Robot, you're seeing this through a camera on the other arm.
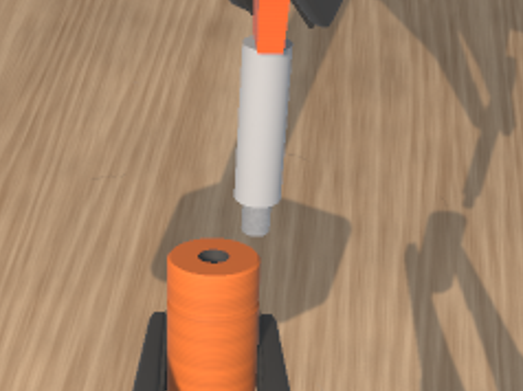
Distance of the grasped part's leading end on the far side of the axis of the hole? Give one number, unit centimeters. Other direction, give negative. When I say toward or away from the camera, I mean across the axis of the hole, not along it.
-0.08
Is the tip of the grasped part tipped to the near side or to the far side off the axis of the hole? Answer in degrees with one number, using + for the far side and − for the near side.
5.2
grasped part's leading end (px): [255, 229]
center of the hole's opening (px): [213, 256]
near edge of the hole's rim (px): [213, 263]
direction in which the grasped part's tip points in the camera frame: [-0.03, 0.87, 0.50]
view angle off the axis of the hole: 64.6°
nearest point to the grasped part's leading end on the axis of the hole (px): [214, 226]
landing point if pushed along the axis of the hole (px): [254, 259]
